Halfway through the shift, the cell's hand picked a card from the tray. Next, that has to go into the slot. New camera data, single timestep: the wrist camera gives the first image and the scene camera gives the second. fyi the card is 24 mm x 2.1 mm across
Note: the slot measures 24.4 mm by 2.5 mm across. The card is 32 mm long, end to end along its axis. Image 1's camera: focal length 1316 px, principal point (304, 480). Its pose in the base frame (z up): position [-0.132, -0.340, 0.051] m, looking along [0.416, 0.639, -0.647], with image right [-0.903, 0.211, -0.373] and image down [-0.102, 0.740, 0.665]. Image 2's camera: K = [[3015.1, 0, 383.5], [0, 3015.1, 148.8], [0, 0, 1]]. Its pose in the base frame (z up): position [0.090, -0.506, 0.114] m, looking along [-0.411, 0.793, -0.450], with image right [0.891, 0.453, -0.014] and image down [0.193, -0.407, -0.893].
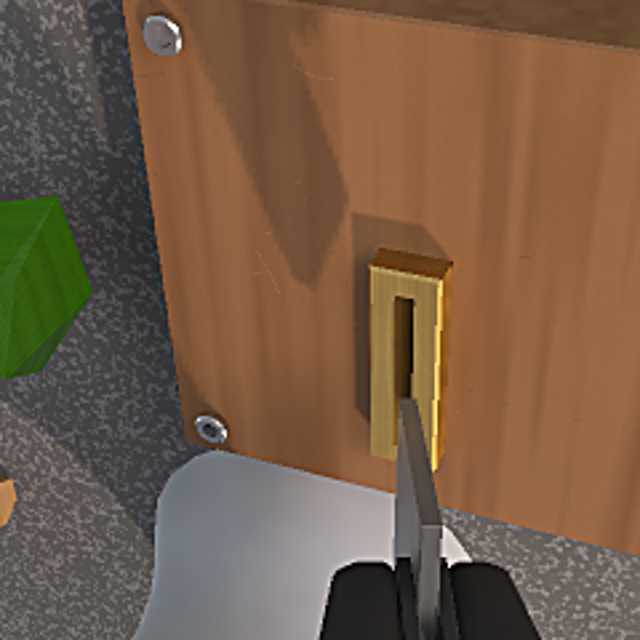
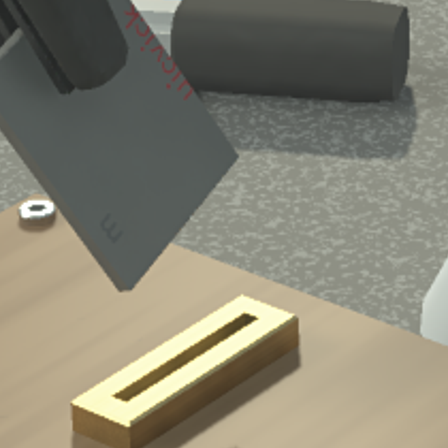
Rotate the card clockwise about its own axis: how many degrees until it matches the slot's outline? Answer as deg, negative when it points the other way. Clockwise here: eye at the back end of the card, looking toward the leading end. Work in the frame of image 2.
1.3
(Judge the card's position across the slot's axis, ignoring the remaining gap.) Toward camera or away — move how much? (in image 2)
7.4 mm toward the camera.
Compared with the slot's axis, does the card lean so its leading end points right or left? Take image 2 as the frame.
Right
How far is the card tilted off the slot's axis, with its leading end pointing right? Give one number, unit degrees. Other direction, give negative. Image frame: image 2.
29.5
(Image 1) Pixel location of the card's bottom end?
(404, 491)
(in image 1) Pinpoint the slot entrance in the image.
(403, 376)
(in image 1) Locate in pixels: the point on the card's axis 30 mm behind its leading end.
(424, 623)
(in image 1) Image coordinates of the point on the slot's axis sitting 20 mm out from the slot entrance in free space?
(346, 482)
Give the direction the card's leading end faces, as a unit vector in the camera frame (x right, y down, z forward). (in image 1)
[0.00, -0.43, 0.90]
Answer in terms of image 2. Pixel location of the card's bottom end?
(181, 224)
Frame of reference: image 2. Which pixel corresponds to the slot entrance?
(187, 356)
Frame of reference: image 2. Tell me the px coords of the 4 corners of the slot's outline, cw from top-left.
(110, 396), (244, 311), (260, 317), (126, 403)
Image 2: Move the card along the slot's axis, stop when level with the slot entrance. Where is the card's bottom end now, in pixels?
(186, 325)
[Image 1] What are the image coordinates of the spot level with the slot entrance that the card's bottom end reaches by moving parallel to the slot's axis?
(439, 417)
